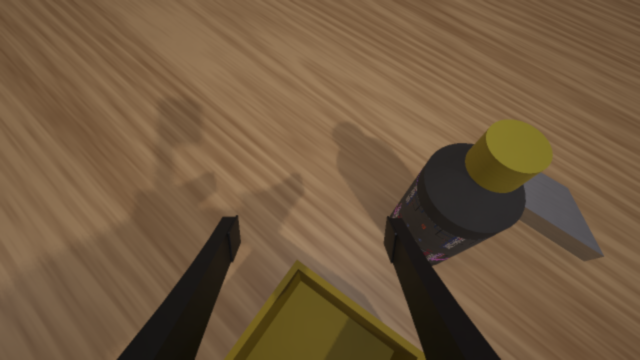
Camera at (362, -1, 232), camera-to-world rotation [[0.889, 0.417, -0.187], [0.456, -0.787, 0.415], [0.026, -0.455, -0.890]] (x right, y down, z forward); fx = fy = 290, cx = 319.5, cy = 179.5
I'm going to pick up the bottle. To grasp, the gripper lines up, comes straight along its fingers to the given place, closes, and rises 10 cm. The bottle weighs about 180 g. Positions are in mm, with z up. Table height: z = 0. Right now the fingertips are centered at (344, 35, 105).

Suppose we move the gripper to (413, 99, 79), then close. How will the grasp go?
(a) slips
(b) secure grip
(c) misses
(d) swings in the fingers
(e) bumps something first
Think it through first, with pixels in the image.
Open fingertips: (412, 200) and (524, 201)
Their height above the table: 79 mm
Way in: clear.
The fingers overlap it by 26 mm from their tips.
Width at the pads: 54 mm
Once gripped, the pads press on it head-on.
Weight: about 180 g
Center of mass: (446, 208)
The pads can hold that.
Answer: b

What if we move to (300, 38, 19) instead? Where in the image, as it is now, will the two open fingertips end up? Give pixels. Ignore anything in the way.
(218, 233) and (306, 233)

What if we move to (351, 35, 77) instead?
(261, 250) and (384, 251)

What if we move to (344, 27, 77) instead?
(243, 257) and (367, 258)

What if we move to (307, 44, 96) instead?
(194, 185) and (321, 186)

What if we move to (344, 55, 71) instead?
(272, 216) and (384, 217)

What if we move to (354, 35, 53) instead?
(272, 262) and (380, 262)

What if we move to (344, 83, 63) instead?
(296, 184) and (397, 185)

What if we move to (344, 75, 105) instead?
(285, 161) and (413, 162)
